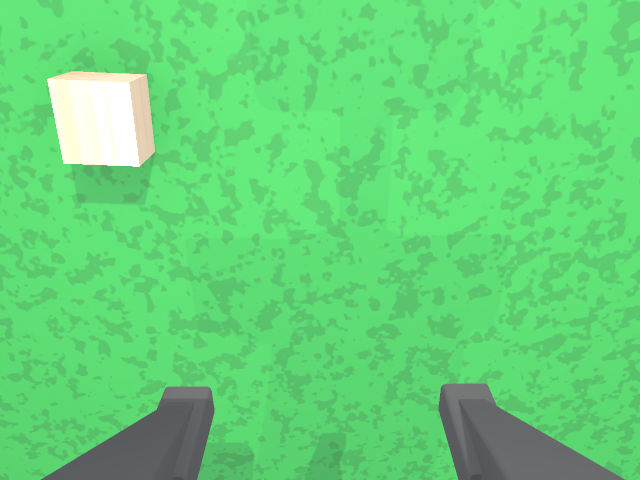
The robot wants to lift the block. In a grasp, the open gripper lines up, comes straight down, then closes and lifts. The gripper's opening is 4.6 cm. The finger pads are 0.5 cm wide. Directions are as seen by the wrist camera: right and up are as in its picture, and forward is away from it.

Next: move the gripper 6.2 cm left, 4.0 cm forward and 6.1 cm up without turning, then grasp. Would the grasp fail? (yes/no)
no
